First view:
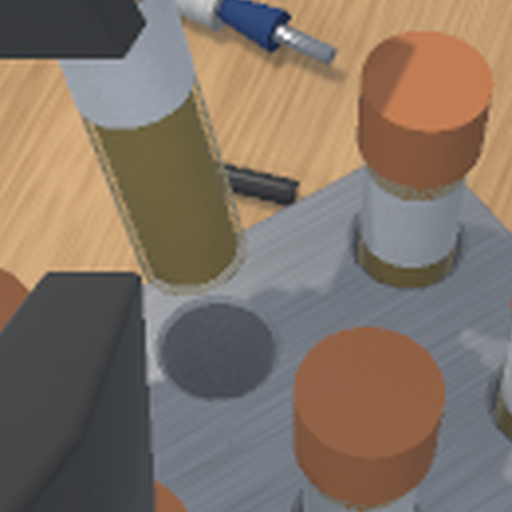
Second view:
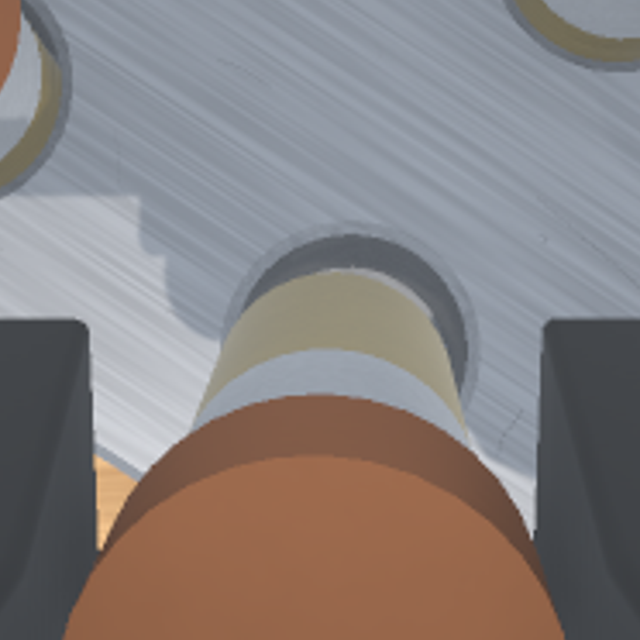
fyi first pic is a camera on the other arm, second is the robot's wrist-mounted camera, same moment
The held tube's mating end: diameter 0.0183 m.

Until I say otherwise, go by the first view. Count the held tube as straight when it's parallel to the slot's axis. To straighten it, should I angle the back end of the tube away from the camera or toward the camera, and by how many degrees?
Toward the camera, 6 degrees
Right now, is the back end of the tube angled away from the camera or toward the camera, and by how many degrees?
Away from the camera, 6 degrees
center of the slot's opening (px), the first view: [218, 347]
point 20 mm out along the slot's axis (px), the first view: [214, 285]
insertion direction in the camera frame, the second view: [0.01, 0.00, 1.00]
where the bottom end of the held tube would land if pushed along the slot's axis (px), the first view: [201, 333]
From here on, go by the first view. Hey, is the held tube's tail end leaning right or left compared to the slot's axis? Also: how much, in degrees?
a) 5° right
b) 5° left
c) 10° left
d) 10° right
c
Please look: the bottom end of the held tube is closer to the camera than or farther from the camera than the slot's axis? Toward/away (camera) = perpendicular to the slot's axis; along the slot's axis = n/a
farther
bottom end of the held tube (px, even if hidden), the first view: [194, 256]
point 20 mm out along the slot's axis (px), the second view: [352, 338]
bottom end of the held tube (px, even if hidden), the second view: [333, 389]
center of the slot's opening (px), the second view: [350, 350]
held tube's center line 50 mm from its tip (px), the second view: [324, 540]
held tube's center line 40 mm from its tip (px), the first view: [134, 83]
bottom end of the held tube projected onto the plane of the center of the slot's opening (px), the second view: [333, 397]
